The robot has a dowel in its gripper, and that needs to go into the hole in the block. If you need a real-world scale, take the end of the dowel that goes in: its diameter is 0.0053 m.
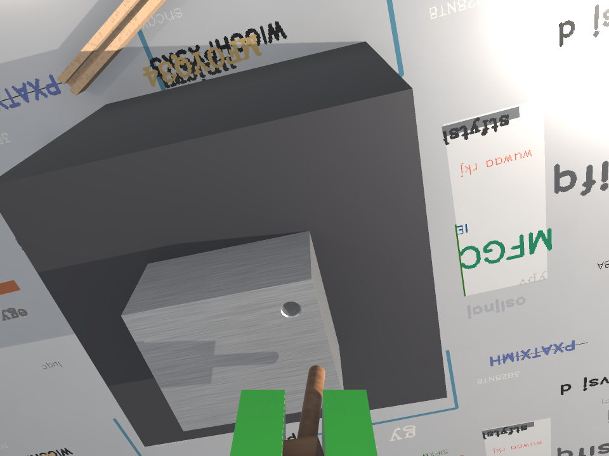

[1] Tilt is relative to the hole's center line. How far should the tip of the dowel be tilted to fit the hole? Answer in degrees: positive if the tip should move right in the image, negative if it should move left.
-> -7.5°

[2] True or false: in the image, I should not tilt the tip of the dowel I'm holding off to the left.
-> False

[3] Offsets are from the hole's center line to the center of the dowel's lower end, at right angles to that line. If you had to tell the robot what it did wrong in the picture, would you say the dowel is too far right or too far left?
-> I'd say it's too far right.

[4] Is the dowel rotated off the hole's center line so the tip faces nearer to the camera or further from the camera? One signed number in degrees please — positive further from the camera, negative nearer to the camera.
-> 8.2

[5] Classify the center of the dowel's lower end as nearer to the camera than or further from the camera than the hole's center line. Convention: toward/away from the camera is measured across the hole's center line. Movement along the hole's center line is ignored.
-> further

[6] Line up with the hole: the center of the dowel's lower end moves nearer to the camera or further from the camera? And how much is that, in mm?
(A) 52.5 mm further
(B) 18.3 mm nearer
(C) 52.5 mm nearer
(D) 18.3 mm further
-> B
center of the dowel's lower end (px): (316, 372)
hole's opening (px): (291, 309)
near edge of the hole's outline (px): (290, 302)
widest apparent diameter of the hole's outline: 18 px
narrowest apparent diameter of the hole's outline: 14 px
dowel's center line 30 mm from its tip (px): (305, 446)
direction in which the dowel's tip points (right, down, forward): [0.12, -0.35, 0.93]
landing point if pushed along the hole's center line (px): (316, 352)
